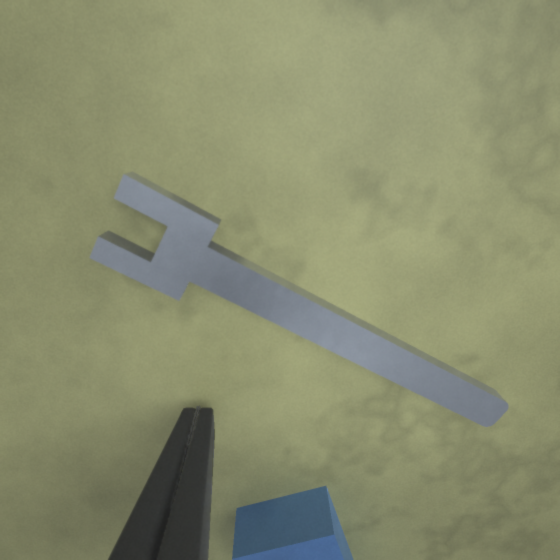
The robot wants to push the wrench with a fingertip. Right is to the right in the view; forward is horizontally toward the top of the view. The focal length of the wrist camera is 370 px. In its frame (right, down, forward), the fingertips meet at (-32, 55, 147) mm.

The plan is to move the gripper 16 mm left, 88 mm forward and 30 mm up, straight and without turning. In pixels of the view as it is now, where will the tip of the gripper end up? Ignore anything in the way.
(82, 215)

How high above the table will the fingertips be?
34 mm

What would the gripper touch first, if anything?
Nothing
